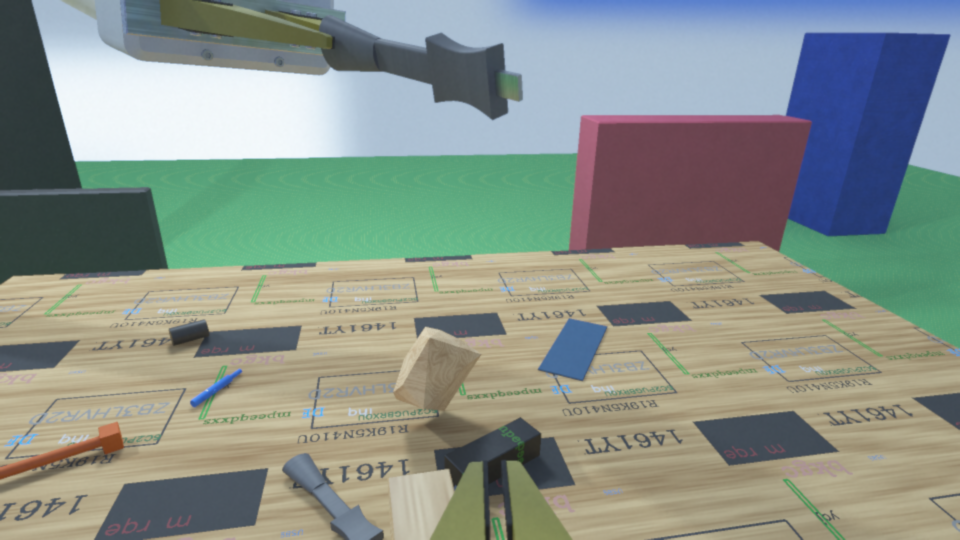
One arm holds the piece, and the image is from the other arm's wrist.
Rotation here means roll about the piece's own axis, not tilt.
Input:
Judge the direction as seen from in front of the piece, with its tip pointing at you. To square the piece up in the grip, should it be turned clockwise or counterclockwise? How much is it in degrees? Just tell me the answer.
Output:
clockwise, 20°
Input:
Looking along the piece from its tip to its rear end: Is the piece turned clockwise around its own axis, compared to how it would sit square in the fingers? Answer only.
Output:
no
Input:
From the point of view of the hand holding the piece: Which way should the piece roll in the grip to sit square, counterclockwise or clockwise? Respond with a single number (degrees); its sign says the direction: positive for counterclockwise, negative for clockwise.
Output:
20
